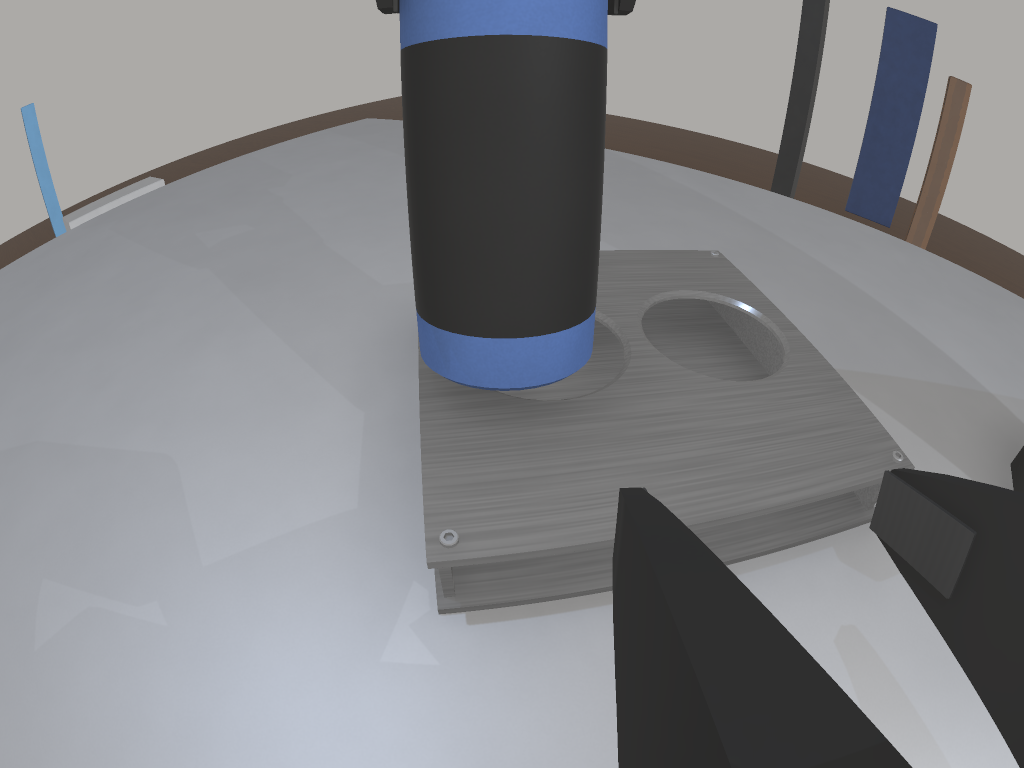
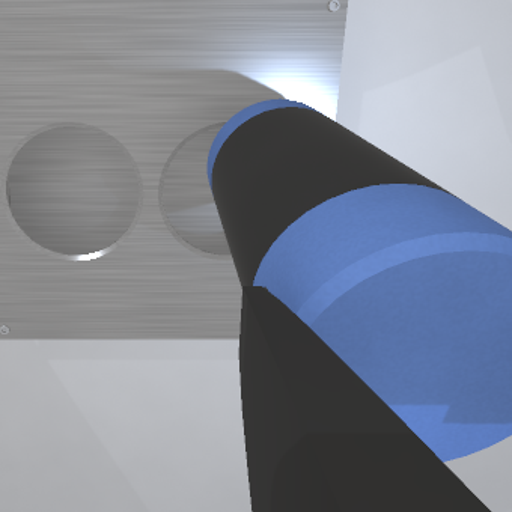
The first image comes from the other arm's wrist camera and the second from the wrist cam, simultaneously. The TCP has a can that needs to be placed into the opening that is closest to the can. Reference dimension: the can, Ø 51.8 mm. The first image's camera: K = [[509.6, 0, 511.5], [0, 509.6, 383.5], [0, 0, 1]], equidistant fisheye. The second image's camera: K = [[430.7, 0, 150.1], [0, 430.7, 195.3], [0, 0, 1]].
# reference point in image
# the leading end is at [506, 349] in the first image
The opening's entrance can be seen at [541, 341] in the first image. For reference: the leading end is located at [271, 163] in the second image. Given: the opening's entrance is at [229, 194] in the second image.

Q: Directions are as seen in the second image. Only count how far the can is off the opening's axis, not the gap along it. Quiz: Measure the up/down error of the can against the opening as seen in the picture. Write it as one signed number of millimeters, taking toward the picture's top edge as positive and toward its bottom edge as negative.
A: +15.1 mm

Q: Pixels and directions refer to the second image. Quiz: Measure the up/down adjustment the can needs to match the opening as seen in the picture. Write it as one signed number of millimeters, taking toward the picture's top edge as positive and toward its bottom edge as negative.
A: -15.1 mm

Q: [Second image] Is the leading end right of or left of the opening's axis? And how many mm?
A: Right, 14.3 mm

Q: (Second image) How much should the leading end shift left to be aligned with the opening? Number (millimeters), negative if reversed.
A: +14.3

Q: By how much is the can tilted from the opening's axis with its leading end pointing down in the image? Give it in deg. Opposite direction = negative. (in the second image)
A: -8.4

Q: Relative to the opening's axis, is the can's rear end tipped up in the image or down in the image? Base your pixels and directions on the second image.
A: Down

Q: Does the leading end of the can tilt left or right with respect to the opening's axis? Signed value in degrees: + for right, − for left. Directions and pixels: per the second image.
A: 0.0

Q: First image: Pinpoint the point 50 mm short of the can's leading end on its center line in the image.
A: [504, 183]

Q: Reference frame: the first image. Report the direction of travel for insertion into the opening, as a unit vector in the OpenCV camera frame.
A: [-0.02, 0.77, 0.64]

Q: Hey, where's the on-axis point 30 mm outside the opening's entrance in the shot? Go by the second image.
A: [244, 215]

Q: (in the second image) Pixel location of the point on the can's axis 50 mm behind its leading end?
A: [313, 219]

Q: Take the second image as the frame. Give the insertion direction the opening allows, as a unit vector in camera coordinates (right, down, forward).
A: [0.01, -0.26, 0.97]

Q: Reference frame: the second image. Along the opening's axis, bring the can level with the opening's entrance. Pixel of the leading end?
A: [265, 159]

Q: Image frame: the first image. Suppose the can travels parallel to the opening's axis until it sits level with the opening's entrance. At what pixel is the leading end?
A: [506, 371]

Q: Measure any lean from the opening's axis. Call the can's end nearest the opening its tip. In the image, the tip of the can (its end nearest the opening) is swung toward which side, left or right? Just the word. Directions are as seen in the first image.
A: right

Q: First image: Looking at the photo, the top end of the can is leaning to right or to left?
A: left

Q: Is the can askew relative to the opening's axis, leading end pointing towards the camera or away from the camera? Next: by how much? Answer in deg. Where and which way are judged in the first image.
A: Towards, 8.3°

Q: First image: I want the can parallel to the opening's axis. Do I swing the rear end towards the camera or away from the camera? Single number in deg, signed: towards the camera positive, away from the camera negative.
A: +8.3
